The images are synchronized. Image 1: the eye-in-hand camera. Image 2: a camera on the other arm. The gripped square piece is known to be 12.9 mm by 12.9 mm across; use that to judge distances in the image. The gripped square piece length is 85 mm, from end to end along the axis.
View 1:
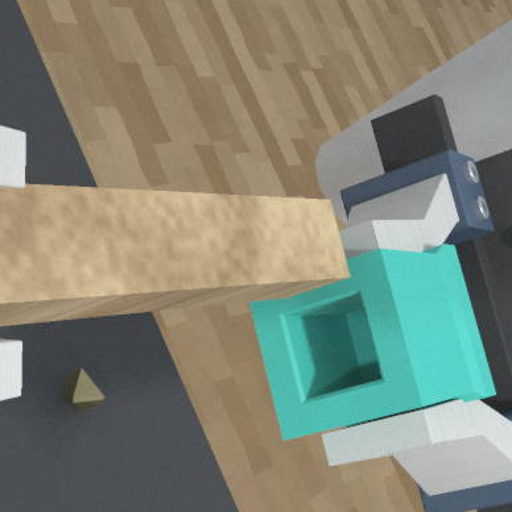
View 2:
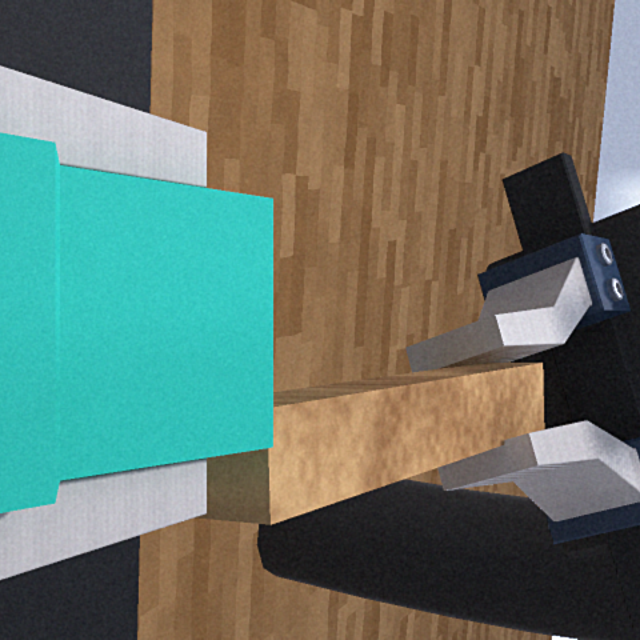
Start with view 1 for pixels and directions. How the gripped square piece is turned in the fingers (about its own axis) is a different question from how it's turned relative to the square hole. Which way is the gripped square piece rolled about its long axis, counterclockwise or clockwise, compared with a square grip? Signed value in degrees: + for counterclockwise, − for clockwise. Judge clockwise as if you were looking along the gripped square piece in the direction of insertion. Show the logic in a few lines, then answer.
Across its tip, its midline runs from [298, 212] to [317, 287]
Square in the fingers, that would run from [307, 210] to [308, 289]
So it's rolled about 17° counterclockwise
=> 17
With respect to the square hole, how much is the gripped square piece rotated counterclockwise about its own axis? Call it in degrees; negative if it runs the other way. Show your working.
Across its tip, its midline runs from [298, 212] to [317, 287]
Matched to the square hole, that would run from [297, 212] to [318, 287]
So it's rolled about 1° clockwise
=> -1
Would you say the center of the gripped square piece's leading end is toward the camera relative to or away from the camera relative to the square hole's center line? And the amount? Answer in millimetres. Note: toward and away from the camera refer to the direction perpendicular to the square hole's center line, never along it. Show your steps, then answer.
View 1: tip at [308, 249], square hole at [330, 347]
View 2: tip at [222, 463], square hole at [186, 322]
Let g be the gap along the axis, d the offset away from view 1's camera, and s the offset downward in view 1
s ≈ -15.9 mm
In view 1 it looks 1.8 mm out along the axis: 0.45 g + 0.89 d + 0.1 s = 1.8
In view 2 it looks 3.9 mm out along the axis: 0.74 g - 0.65 d - 0.18 s = 3.9
Solving: g = 3.3 mm, d = 2.1 mm
=> 2.1 mm away
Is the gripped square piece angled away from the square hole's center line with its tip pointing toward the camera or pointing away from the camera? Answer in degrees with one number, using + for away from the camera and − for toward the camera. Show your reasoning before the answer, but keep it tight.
If it were straight, the gripped square piece would be seen about 28° from end-on
It's seen about 34° from end-on
Its rear end leans 34 - 28 = 6° away from the camera, so its tip points toward the camera
=> -6
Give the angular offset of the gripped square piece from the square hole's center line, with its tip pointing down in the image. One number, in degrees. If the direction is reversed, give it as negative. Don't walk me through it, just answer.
-3
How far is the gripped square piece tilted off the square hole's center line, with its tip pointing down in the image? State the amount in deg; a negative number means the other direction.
-3
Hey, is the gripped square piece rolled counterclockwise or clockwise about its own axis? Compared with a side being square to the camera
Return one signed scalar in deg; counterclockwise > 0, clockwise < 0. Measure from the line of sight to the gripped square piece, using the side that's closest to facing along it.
15
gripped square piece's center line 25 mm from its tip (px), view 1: [209, 252]
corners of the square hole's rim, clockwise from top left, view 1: [283, 316], [357, 292], [380, 379], [303, 399]
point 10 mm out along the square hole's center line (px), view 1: [301, 350]
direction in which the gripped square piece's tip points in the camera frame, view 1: [0.57, -0.04, 0.82]
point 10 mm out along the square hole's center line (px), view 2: [251, 322]
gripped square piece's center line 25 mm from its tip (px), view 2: [342, 435]
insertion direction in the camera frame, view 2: [-0.54, 0.00, -0.84]
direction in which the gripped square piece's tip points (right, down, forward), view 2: [-0.44, 0.02, -0.90]
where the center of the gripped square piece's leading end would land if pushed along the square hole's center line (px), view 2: [200, 467]
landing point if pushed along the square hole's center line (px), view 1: [317, 250]
